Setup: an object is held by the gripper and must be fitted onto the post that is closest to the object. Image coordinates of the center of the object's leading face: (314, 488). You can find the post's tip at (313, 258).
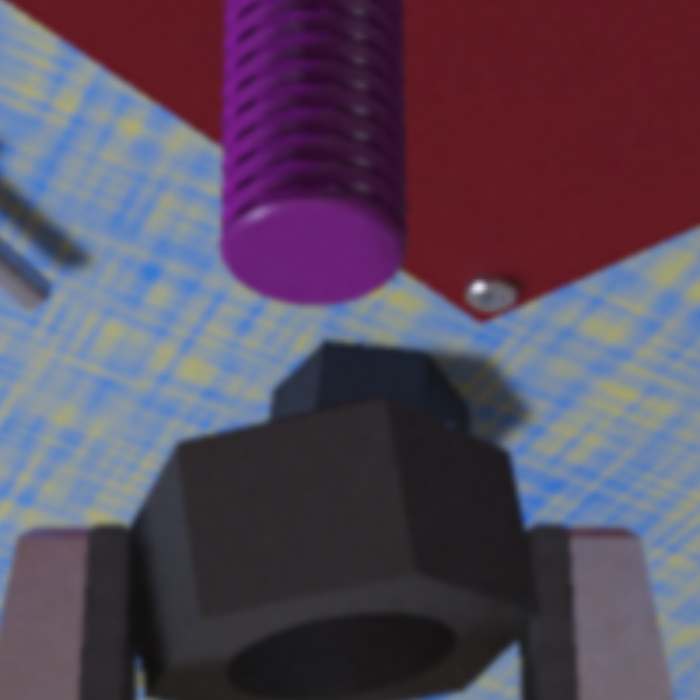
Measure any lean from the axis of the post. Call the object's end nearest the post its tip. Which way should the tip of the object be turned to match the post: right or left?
Right
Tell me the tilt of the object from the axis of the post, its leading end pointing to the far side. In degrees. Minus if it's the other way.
-2.9
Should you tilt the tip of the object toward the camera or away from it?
away
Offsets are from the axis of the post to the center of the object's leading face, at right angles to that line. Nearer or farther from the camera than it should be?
nearer
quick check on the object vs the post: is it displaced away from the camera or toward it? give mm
toward the camera, 6.5 mm
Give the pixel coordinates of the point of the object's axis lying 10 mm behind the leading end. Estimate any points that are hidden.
(341, 654)
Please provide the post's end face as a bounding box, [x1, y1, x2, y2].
[222, 203, 405, 308]
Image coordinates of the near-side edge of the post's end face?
(313, 203)
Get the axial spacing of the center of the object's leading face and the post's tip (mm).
19.8
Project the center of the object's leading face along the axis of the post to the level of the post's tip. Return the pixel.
(315, 195)
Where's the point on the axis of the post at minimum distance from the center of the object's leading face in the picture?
(312, 541)
